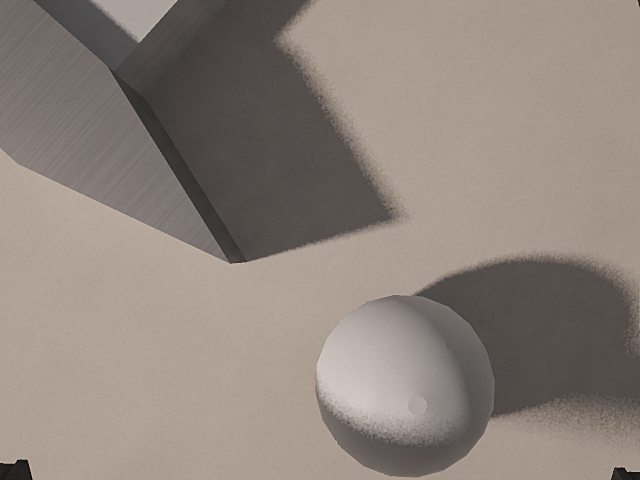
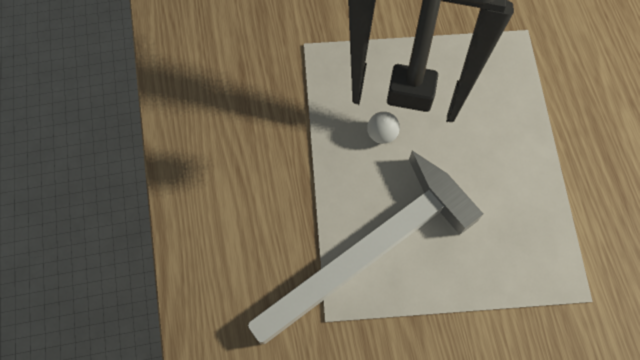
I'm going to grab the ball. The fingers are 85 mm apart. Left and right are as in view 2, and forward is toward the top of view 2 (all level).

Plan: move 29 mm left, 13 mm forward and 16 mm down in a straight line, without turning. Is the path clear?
Yes
